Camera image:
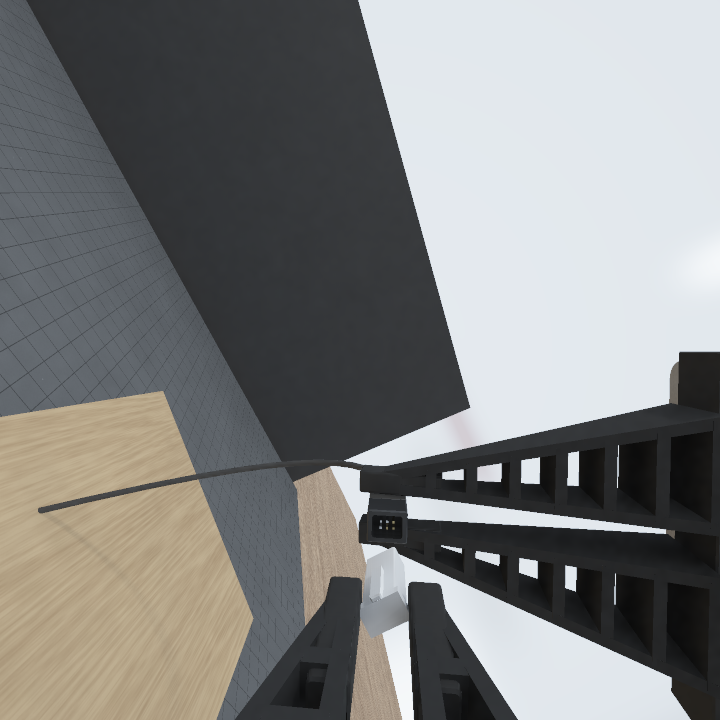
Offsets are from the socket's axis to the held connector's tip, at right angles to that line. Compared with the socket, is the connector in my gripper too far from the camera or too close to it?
It's too far from the camera.
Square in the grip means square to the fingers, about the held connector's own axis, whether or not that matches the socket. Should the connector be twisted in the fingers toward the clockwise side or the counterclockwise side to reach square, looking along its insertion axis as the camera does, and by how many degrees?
the clockwise side, 29.0 degrees
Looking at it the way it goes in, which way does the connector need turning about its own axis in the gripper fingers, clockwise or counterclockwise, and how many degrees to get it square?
29.0° clockwise
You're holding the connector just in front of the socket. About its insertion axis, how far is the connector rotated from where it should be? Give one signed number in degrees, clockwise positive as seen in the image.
-29.0°
